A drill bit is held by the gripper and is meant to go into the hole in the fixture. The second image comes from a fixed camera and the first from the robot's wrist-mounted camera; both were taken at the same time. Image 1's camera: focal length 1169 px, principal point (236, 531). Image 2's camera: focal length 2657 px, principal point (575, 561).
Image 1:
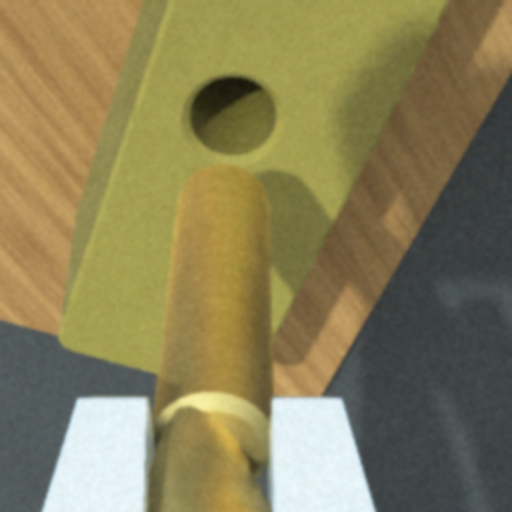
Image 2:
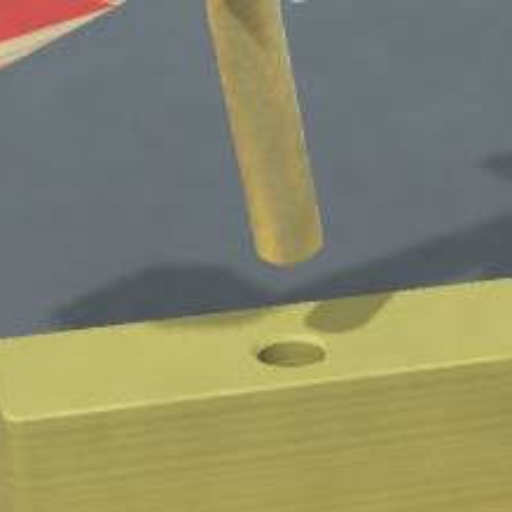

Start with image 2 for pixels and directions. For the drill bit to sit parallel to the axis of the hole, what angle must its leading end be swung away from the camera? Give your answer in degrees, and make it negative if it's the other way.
-6
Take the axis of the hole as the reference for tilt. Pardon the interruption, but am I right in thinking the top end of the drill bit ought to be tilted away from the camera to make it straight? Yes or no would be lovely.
Yes
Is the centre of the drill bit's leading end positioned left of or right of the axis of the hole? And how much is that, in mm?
Right, 1 mm
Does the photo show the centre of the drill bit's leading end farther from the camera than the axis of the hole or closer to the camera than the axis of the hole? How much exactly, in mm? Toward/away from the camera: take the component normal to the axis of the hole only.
Closer, 1 mm
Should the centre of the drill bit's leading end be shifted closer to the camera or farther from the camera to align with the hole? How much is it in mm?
Farther, 1 mm
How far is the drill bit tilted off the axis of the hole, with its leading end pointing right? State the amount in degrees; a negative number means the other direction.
+8
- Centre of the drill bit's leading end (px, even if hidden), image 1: (223, 204)
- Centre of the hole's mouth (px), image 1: (233, 121)
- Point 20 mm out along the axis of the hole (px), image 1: (232, 227)
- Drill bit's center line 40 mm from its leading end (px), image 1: (213, 426)
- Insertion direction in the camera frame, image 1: [0.00, -0.77, 0.64]
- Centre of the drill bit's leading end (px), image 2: (291, 251)
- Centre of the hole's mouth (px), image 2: (291, 349)
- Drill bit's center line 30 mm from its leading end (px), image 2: (254, 61)
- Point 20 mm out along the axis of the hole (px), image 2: (286, 223)
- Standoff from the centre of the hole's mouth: 16 mm
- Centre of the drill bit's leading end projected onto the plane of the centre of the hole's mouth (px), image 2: (295, 352)
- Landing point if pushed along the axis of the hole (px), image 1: (224, 121)
